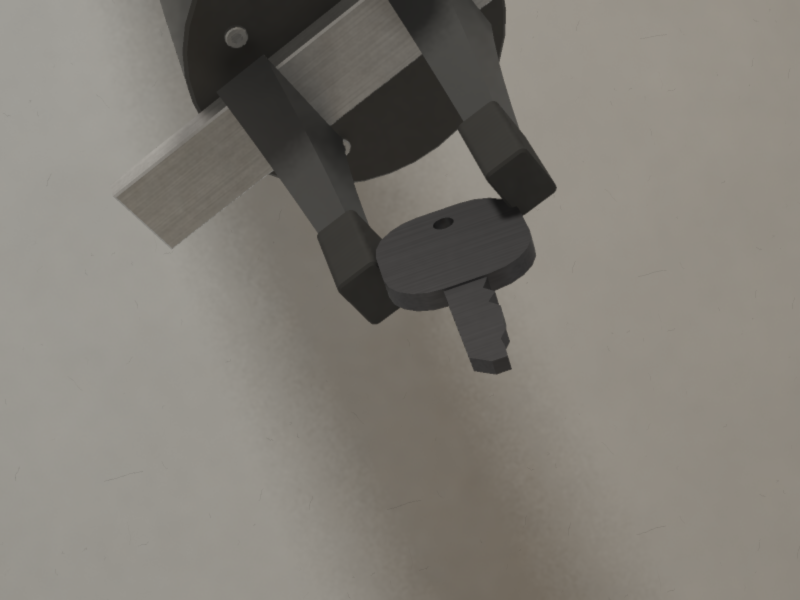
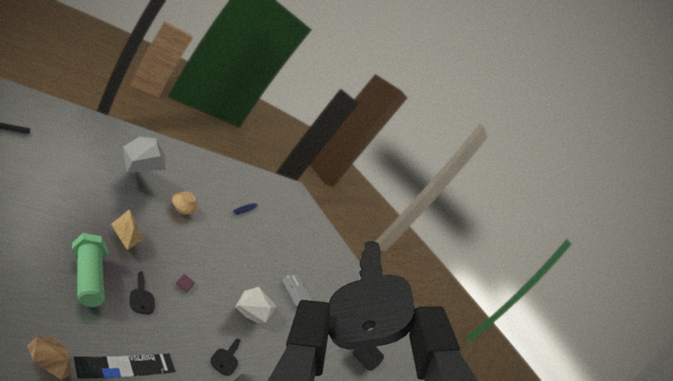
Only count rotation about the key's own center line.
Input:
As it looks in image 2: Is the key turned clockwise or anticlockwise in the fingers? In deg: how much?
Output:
anticlockwise, 20.5 degrees
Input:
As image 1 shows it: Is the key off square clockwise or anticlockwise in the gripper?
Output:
clockwise
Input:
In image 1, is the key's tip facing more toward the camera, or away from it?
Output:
toward
